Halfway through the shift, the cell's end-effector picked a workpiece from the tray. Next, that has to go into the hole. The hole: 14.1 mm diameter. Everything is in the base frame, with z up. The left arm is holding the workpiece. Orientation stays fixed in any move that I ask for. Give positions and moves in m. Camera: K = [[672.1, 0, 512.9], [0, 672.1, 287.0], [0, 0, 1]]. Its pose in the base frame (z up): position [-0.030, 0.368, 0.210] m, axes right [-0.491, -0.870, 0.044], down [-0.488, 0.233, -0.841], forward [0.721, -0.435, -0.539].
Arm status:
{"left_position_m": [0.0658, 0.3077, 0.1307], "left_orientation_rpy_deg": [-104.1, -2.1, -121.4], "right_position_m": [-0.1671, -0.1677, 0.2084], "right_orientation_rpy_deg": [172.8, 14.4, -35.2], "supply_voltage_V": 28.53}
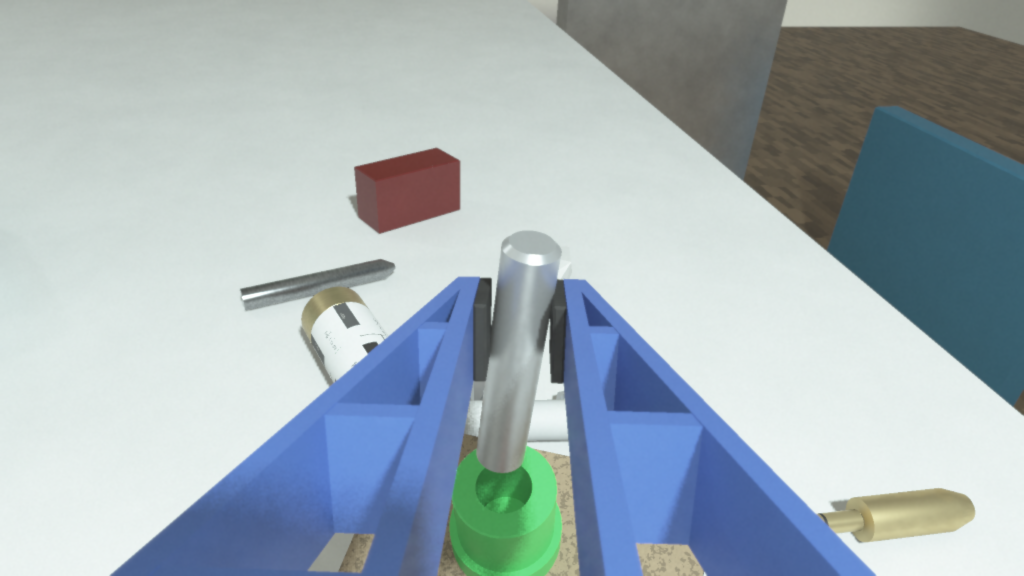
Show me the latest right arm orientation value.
[172.8, 14.4, -35.2]
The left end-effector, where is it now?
[0.0658, 0.3077, 0.1307]
